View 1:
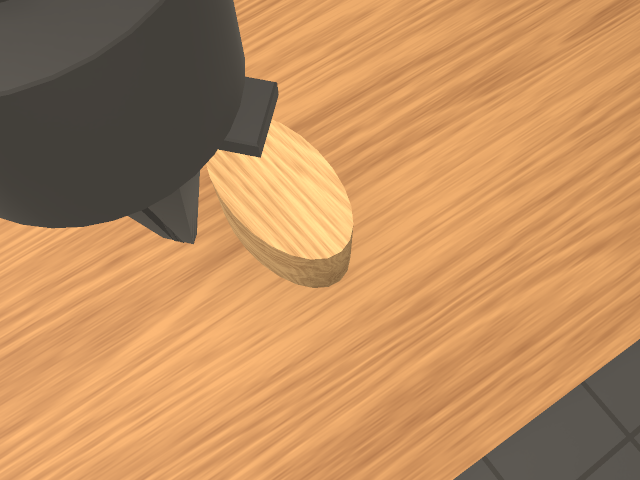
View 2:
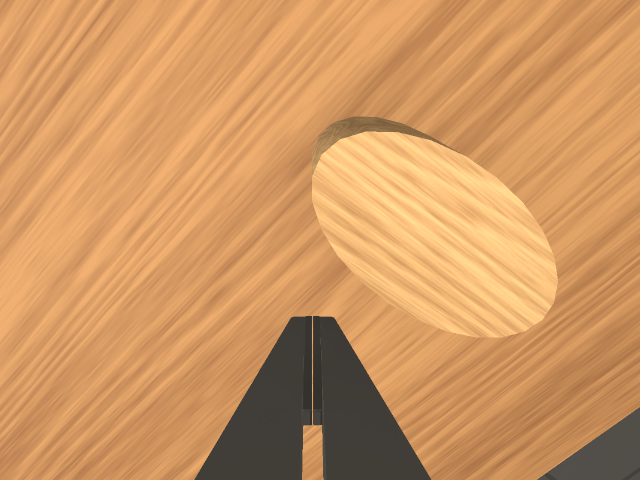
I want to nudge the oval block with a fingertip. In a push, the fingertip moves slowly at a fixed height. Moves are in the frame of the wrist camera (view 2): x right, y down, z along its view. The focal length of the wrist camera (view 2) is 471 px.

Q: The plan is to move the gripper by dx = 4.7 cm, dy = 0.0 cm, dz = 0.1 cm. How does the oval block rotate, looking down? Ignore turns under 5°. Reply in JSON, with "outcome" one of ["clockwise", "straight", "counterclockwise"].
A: {"outcome": "counterclockwise"}

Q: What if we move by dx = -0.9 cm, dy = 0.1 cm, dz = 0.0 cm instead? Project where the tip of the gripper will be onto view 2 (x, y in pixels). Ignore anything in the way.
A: (281, 326)
